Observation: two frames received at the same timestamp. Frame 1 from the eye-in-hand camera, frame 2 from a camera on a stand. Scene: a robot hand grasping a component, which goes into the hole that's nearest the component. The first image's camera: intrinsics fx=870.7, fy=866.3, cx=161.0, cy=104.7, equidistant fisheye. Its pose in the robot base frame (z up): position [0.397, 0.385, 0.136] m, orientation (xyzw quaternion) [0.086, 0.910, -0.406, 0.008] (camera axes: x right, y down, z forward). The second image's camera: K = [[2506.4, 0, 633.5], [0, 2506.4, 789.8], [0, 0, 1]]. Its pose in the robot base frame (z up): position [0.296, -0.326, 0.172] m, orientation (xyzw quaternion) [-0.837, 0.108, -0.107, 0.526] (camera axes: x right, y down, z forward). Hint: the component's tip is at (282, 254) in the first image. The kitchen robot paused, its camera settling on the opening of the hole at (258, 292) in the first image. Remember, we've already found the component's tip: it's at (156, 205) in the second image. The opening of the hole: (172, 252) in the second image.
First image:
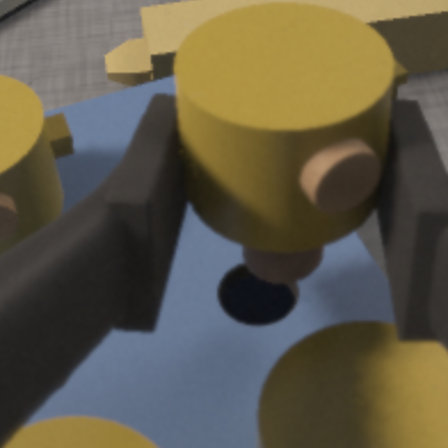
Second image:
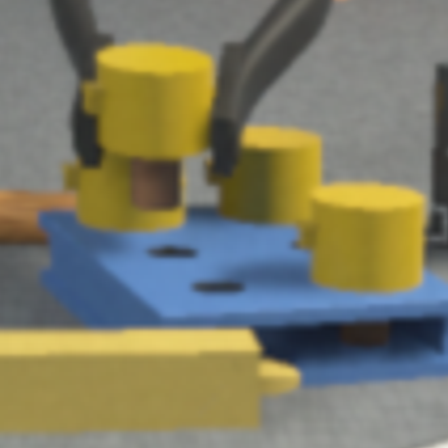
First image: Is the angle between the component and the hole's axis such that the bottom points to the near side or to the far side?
near side
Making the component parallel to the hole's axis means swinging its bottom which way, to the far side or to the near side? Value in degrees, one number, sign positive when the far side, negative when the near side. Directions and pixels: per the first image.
4
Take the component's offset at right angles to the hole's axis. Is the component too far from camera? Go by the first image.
No
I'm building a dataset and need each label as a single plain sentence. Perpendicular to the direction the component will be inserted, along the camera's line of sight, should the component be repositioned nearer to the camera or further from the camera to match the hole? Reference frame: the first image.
It should be repositioned further from the camera.
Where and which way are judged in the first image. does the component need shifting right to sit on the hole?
no
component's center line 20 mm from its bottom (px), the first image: (283, 156)
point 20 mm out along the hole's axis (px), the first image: (258, 213)
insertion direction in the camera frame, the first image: [0.08, 0.74, 0.67]
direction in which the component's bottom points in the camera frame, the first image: [0.09, 0.79, 0.61]
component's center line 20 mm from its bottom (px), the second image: (155, 125)
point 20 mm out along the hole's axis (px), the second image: (171, 172)
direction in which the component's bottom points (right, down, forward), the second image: [-0.08, 0.87, 0.49]
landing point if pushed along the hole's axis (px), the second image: (157, 250)
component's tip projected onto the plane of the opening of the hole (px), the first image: (281, 296)
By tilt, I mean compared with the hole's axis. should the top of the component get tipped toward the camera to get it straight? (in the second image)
no
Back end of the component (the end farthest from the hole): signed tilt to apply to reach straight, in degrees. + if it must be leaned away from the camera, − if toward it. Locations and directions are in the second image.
4°
